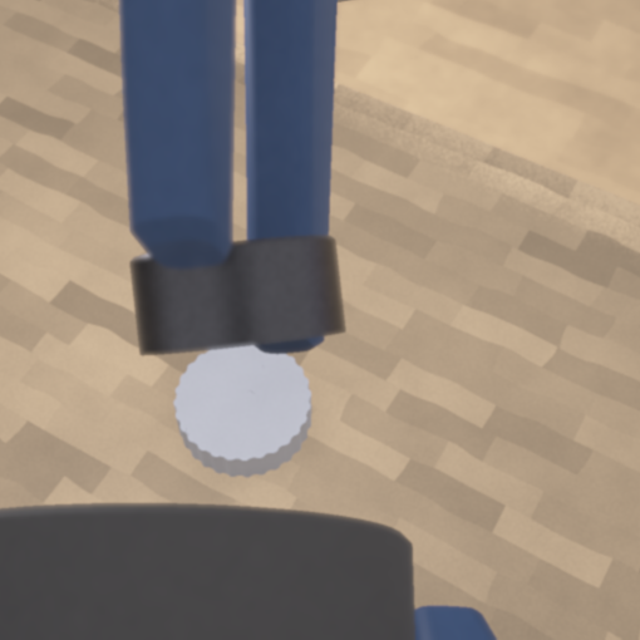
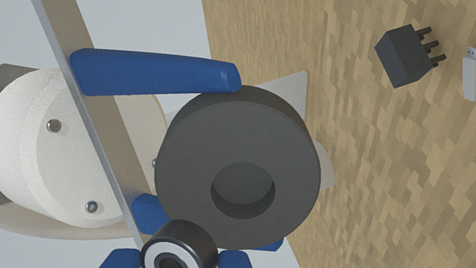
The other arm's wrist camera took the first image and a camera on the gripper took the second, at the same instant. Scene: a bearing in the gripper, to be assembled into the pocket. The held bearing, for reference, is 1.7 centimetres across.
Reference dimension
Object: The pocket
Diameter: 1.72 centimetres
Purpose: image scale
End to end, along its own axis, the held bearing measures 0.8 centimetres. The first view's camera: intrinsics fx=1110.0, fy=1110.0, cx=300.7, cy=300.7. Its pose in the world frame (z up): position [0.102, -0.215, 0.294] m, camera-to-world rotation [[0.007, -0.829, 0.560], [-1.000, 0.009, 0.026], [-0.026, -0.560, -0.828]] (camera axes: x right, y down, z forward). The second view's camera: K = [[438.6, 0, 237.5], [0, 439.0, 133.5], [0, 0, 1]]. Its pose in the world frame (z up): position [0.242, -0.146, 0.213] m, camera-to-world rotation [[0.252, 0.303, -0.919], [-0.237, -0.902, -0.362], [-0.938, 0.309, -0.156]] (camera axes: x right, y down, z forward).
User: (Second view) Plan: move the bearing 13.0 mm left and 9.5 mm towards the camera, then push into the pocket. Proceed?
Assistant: Not yet. That move goes the wrong way. Swing the bearing's rear end 20° right, pivoting on its leading end. Move the bearing 13.0 mm right and 9.5 mm towards the camera. Then guide it straight in.
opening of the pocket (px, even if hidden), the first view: (201, 540)
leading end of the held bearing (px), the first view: (243, 343)
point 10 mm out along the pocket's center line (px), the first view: (204, 432)
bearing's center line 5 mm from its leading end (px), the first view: (236, 282)
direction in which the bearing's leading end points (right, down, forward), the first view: [0.11, 0.99, 0.00]
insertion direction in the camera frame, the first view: [0.00, 0.94, -0.33]
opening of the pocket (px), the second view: (243, 191)
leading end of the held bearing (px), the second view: (186, 250)
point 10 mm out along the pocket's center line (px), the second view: (243, 211)
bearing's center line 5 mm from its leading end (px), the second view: (177, 262)
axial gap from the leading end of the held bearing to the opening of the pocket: 14.1 mm
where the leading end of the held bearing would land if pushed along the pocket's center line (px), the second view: (192, 218)
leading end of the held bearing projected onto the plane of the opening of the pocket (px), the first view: (240, 515)
